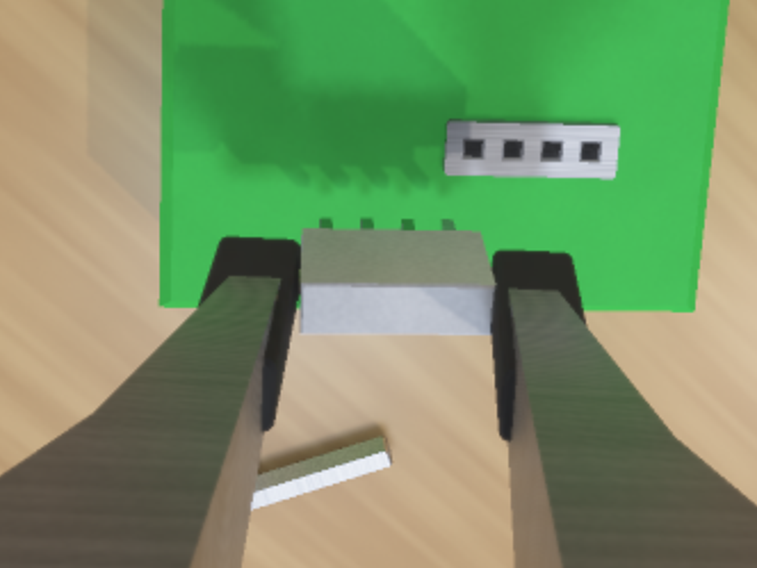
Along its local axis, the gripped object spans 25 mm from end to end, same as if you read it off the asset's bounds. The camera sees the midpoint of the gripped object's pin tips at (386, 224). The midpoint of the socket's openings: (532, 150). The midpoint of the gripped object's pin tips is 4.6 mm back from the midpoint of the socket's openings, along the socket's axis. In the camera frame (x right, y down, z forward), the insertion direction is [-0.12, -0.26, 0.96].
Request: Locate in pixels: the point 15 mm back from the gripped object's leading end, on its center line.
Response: (393, 274)
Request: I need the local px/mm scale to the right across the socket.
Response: 7.8
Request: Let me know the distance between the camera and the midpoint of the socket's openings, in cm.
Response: 19.1 cm
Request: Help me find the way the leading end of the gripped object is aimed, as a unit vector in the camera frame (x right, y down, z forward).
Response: [-0.12, -0.25, 0.96]
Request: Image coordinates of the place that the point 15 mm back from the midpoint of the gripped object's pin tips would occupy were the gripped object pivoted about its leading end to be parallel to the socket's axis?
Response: (393, 274)
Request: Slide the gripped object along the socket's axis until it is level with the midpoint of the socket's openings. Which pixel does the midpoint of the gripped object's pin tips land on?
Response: (384, 210)
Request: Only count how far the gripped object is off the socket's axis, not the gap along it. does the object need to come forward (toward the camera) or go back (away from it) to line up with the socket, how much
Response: forward, 2.6 mm
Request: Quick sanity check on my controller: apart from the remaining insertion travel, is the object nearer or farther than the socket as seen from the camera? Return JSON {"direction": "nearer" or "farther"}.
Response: {"direction": "farther"}
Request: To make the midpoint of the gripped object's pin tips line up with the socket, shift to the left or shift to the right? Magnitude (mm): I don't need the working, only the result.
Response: 20.3 mm right
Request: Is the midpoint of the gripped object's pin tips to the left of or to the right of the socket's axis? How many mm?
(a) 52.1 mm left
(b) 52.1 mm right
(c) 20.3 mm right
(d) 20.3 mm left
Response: d
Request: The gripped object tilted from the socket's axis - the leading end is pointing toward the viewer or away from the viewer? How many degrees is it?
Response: 0 degrees
